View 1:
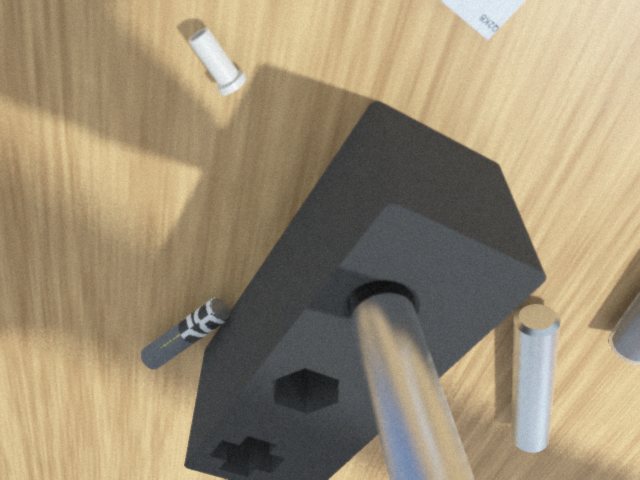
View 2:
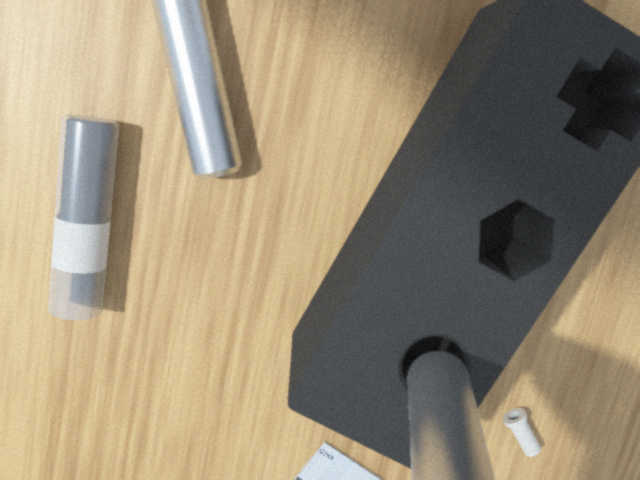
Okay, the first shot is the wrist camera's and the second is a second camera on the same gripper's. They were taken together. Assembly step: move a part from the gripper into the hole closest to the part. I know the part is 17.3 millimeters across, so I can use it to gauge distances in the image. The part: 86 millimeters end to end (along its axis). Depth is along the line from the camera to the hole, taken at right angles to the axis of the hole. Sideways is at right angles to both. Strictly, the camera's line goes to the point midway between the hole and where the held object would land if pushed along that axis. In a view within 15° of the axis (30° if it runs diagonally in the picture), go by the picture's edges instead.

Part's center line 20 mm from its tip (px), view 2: (442, 410)
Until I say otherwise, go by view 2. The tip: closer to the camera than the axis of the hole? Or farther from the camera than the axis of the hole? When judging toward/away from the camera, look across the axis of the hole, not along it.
Farther
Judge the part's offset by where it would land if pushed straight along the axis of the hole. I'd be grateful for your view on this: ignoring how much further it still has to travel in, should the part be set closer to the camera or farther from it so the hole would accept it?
closer
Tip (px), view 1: (381, 311)
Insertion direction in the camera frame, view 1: [-0.01, -0.64, 0.77]
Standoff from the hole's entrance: 2.6 mm
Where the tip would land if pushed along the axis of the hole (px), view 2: (435, 372)
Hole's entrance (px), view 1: (381, 307)
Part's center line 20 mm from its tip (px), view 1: (398, 369)
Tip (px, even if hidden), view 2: (437, 376)
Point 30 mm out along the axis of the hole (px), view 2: (458, 420)
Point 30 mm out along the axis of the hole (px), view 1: (391, 398)
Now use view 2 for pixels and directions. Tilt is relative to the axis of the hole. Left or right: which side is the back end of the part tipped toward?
Left
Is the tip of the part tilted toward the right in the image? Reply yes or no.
yes
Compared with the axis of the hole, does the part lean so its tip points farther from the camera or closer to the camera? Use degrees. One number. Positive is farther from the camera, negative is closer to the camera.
3
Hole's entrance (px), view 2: (434, 368)
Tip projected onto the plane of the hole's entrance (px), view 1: (380, 304)
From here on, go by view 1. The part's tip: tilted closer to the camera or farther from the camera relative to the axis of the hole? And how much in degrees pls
1 degree closer
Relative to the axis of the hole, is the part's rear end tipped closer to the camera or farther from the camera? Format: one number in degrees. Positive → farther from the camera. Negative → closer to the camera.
1
